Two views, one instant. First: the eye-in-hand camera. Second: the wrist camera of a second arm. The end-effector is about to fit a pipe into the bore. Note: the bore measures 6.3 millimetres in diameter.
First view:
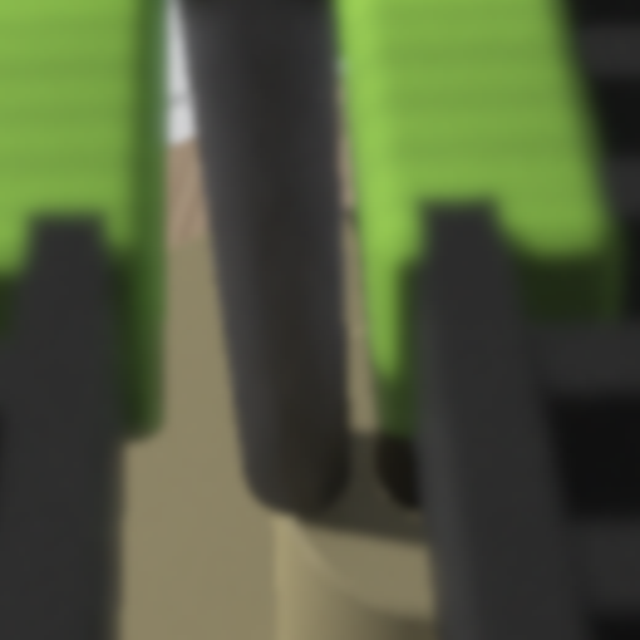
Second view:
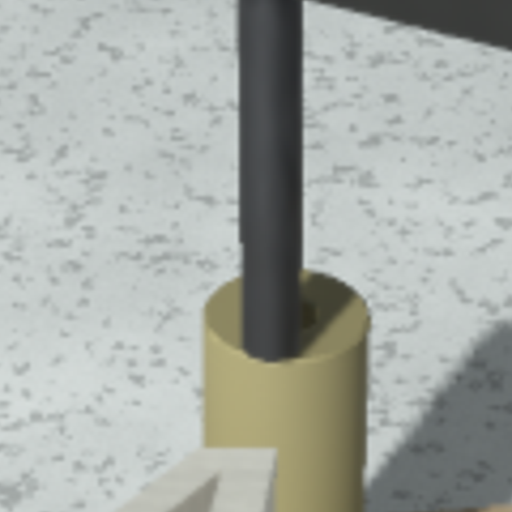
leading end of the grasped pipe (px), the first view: [296, 463]
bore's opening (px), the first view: [431, 458]
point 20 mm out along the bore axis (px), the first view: [449, 292]
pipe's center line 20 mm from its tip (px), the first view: [282, 298]
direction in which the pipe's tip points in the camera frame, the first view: [0.09, 0.60, 0.80]
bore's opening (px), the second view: [286, 312]
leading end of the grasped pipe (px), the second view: [271, 343]
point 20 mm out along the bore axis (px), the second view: [287, 145]
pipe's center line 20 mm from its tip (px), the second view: [270, 176]
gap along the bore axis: 1.1 mm
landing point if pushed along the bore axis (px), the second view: [271, 352]
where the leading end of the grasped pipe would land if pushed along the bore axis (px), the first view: [297, 471]

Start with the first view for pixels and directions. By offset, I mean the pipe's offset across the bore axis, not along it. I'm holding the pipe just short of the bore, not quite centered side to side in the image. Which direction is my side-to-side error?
Leftward.

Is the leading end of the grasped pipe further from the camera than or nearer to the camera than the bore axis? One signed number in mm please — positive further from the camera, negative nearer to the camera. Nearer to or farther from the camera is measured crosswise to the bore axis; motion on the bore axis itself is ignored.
-1.3

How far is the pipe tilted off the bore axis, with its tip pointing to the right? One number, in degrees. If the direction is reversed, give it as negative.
+1.6

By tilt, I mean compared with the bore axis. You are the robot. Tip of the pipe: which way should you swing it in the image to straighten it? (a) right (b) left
b

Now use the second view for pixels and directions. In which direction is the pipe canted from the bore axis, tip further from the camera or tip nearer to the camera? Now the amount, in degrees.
1.5° further

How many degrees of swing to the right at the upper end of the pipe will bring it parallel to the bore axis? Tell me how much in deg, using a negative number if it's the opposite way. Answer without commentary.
+0.4
